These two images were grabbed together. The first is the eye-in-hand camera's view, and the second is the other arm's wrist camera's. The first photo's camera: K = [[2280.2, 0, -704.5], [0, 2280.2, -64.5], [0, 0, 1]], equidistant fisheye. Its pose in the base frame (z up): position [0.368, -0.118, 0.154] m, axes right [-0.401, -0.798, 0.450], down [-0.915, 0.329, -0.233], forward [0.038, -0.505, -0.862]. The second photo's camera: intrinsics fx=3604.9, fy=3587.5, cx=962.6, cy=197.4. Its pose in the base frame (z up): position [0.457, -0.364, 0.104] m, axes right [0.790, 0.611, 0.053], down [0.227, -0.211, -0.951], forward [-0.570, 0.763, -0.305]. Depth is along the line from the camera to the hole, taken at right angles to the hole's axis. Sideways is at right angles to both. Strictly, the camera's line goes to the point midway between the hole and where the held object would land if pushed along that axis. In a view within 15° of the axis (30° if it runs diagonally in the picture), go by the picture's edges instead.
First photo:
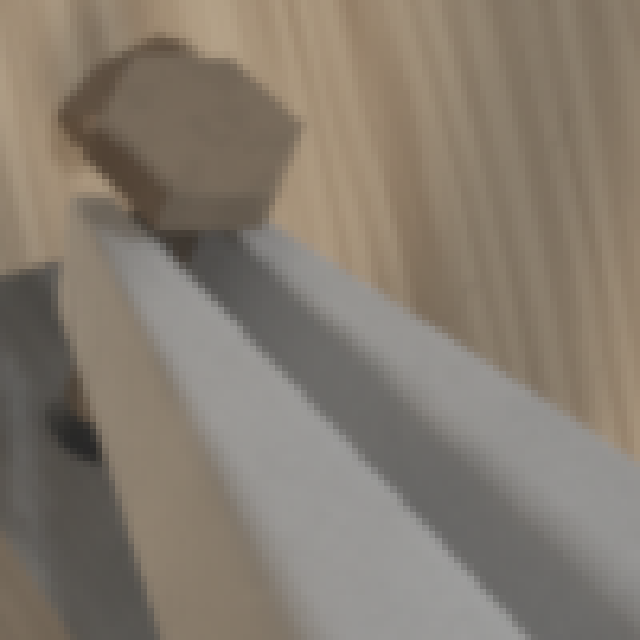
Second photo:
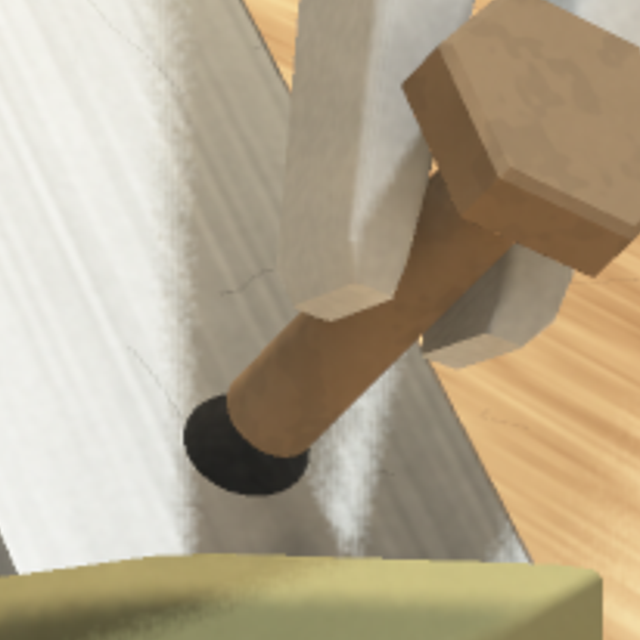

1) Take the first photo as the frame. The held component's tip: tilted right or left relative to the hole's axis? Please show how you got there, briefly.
Tip at (98, 397)
20 mm back along its center line: (166, 219)
If it were straight, that would be at (234, 226)
The difference has a component of 57.7 px left
At about 13.7 px/mm, that's 57.7 / 13.7 = 4.2 mm
Its back end leans asin(4.2 / 20) = 12° that way, so its tip points right
Answer: Right

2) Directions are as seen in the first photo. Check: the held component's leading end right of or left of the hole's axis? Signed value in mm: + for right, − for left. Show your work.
Tip at (98, 397), hole at (83, 426)
Gap along the axis ≈ 3.3 mm
Pushed straight in, it lands at (77, 423)
Its miss has a component of 7.1 px left
Scale that way ≈ 12.52 px/mm
Offset = 7.1 / 12.52 = 0.6 mm
Answer: -0.6
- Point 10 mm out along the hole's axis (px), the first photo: (149, 346)
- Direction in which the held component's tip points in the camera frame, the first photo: [0.00, 0.77, 0.64]
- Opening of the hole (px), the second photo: (246, 444)
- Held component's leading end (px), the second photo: (270, 414)
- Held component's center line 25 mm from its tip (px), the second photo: (522, 160)
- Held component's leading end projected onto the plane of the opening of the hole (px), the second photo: (256, 449)
